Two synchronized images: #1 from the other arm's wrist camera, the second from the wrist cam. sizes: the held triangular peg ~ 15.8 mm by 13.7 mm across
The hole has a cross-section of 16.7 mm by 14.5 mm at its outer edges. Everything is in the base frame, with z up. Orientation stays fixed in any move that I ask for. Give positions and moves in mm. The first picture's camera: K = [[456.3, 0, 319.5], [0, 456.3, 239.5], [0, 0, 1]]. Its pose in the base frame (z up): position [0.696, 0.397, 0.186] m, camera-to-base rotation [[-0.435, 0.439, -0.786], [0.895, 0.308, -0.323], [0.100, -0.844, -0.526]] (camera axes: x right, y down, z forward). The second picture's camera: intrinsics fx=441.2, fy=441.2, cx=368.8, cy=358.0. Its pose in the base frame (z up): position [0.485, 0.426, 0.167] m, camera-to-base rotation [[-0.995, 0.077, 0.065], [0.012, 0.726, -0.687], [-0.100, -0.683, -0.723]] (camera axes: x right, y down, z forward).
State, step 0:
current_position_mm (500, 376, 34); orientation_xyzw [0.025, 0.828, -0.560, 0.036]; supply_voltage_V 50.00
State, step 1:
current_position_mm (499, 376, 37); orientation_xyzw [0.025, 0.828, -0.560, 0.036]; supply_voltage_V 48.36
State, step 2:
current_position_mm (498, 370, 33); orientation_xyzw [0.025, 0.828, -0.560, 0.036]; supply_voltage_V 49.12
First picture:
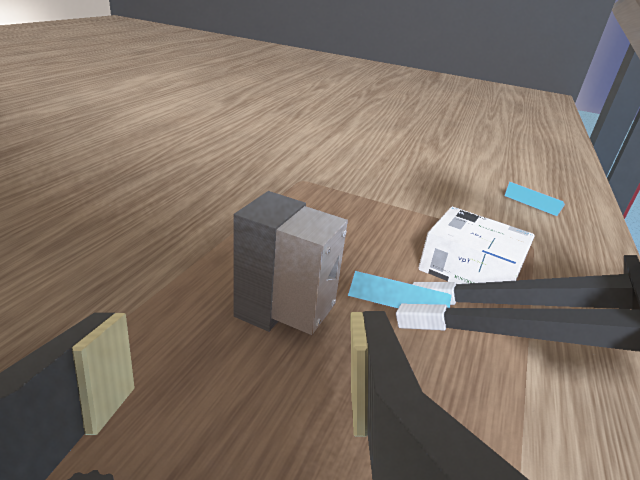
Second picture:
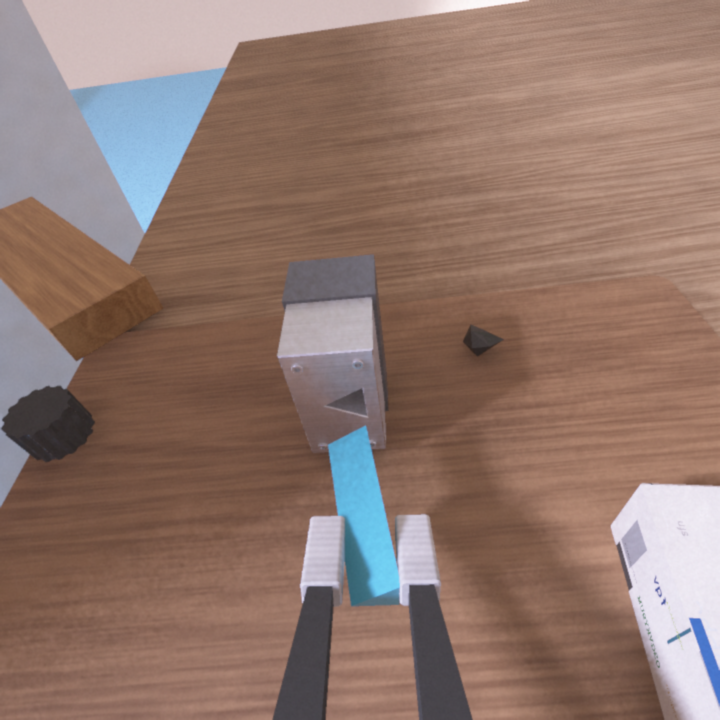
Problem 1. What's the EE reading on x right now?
498
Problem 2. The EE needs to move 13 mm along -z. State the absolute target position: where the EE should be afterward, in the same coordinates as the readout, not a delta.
(498, 370, 20)
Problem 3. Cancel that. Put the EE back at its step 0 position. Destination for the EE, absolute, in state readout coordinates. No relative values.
(500, 376, 34)
